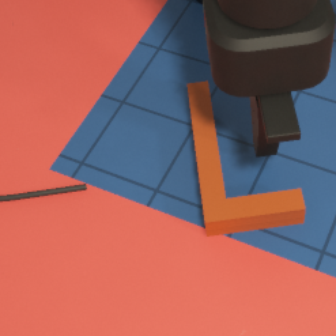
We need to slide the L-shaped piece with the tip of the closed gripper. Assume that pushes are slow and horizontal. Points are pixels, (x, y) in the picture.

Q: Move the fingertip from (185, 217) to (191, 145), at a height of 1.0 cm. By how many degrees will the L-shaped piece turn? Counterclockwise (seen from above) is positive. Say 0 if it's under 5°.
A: 0
